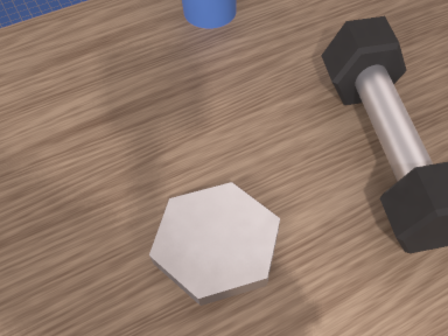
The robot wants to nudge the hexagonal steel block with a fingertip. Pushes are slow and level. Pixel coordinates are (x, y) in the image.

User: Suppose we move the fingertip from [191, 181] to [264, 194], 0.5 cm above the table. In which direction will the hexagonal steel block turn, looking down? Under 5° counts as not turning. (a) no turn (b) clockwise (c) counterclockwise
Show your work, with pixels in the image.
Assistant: In the image, it goes mostly right.
The center of mass is at [216, 241].
The push's line passes above the center of mass.
Pushing right, above the center of mass, turns it clockwise.
Answer: b
